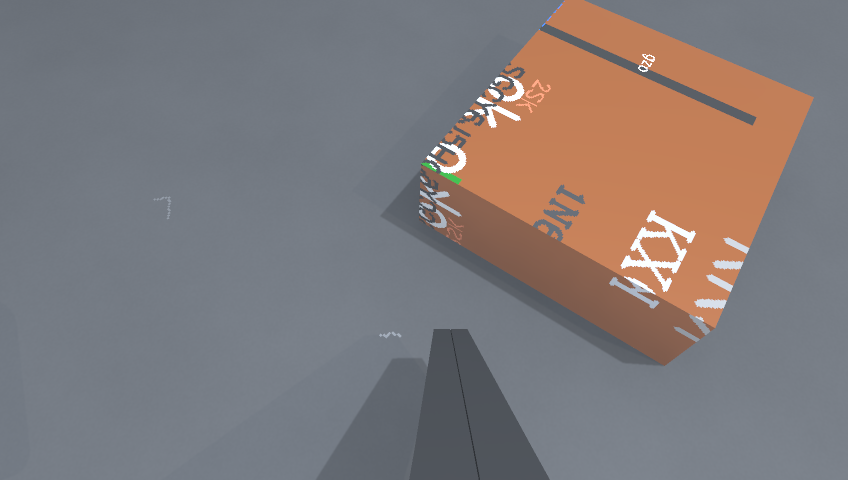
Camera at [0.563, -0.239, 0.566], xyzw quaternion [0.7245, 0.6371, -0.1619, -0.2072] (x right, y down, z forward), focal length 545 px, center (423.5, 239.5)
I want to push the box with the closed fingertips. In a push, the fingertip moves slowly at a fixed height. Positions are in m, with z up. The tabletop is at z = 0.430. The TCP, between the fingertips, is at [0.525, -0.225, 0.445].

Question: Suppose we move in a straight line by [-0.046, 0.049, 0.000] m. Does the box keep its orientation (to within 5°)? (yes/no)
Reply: yes

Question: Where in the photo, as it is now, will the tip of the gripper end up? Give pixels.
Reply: [597, 174]

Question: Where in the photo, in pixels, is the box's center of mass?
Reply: [612, 160]

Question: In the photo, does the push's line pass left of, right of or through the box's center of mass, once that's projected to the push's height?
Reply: Through it

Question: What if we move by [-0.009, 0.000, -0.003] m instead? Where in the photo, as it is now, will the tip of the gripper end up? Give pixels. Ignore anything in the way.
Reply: [442, 323]
